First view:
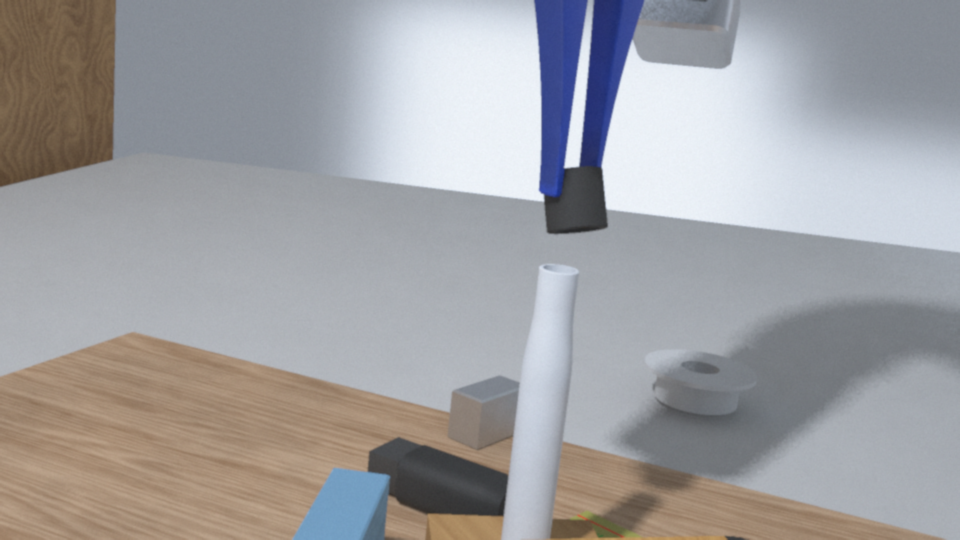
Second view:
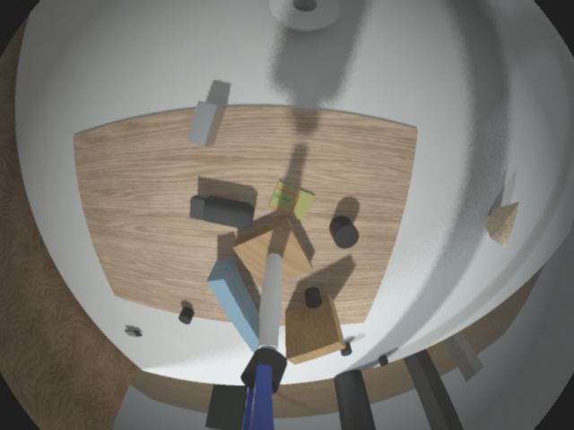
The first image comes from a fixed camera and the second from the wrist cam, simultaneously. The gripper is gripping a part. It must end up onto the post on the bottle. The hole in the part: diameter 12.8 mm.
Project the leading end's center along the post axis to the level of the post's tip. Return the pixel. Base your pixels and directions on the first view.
[572, 265]
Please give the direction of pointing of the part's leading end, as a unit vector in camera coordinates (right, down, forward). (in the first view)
[0.09, 0.99, -0.06]
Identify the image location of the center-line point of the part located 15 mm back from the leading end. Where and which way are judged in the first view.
[572, 177]
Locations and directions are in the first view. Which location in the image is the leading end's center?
[577, 230]
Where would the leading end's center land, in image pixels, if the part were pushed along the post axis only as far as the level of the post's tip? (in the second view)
[271, 342]
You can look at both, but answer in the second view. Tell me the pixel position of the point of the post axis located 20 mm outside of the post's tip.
[266, 381]
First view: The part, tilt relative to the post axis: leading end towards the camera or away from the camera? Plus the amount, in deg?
Towards, 16°
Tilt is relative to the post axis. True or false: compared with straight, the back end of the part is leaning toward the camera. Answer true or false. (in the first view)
false
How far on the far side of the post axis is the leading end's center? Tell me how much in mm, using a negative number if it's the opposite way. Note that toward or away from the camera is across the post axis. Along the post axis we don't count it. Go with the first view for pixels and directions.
7
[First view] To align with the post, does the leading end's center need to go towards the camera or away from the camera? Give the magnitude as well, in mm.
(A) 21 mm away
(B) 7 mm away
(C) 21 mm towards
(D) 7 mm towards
D
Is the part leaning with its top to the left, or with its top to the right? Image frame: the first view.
Top to the left
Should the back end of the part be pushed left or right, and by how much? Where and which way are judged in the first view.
Right, 12°
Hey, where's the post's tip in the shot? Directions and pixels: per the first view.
[559, 268]
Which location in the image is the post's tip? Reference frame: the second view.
[268, 349]
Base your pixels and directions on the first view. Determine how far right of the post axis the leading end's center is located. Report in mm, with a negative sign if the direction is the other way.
4
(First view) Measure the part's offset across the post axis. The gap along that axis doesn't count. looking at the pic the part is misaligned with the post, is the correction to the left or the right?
to the left
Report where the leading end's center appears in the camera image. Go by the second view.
[270, 359]
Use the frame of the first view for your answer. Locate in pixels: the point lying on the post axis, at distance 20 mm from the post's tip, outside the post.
[568, 197]
